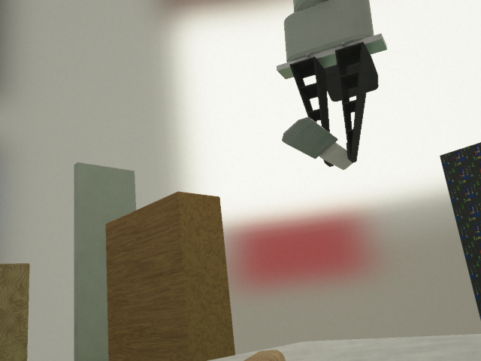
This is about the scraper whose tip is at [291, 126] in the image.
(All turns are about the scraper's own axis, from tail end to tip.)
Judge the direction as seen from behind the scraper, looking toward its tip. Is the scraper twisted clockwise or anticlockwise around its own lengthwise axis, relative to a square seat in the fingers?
clockwise
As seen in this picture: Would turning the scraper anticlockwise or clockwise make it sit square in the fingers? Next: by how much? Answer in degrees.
30 deg clockwise
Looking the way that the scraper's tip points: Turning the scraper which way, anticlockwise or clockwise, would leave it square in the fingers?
anticlockwise
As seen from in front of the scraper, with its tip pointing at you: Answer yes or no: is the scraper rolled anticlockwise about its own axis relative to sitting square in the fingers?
yes
